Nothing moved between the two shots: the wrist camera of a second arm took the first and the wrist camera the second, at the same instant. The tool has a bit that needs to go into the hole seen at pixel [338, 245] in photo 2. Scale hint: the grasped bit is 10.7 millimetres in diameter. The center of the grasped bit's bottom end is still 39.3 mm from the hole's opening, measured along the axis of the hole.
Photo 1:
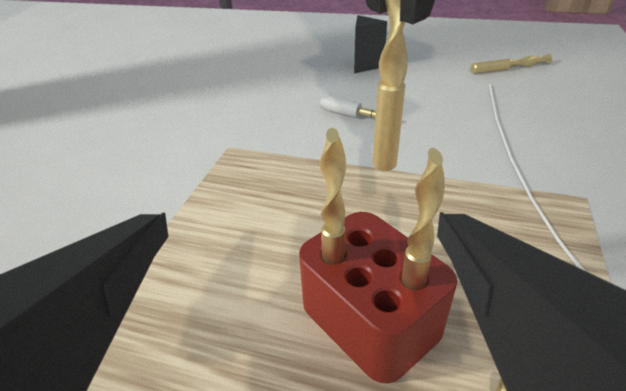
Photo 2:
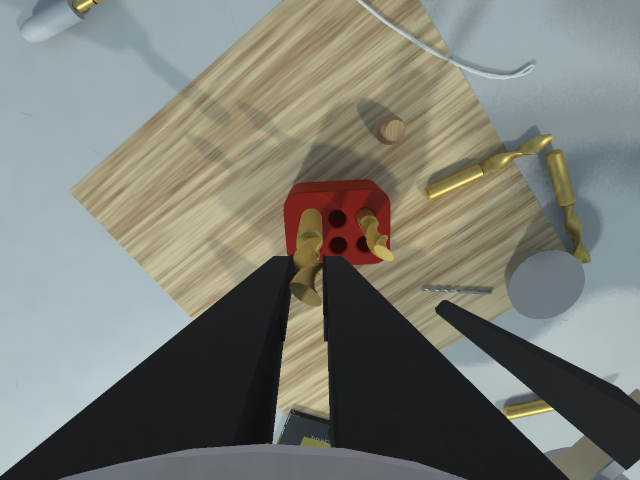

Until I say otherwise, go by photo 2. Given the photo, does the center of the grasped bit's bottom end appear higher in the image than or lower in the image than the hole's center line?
Higher

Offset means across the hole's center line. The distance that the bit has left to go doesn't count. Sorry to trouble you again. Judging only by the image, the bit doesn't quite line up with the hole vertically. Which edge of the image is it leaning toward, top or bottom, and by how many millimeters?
Top, 27.5 mm

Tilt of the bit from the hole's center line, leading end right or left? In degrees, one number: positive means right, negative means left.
0

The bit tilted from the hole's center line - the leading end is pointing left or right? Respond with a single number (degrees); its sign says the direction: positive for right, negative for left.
0
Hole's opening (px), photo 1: [358, 275]
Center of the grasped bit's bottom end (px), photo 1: [384, 165]
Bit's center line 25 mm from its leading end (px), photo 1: [388, 115]
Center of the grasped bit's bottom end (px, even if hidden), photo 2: [311, 218]
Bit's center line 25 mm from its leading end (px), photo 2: [310, 231]
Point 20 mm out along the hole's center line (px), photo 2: [340, 256]
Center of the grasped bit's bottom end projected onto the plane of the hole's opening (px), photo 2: [312, 202]
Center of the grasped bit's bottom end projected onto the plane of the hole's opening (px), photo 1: [379, 229]

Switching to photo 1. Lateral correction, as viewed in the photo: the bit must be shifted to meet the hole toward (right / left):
Left

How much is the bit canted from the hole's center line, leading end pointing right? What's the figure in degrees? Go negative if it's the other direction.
0
